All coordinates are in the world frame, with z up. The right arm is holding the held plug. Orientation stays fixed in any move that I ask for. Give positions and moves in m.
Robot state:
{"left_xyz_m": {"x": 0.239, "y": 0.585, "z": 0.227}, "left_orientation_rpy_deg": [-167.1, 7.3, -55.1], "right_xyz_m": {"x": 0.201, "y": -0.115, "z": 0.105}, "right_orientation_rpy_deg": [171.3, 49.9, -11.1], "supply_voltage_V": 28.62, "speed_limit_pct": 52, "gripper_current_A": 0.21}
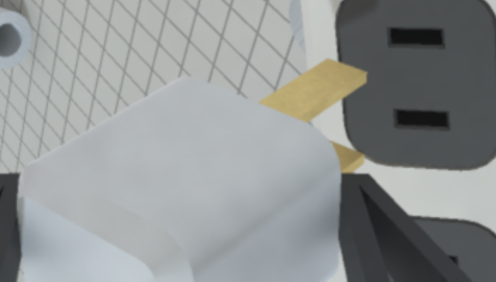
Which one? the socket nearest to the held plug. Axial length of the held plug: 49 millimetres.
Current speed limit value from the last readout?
52%

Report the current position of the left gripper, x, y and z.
{"x": 0.239, "y": 0.585, "z": 0.227}
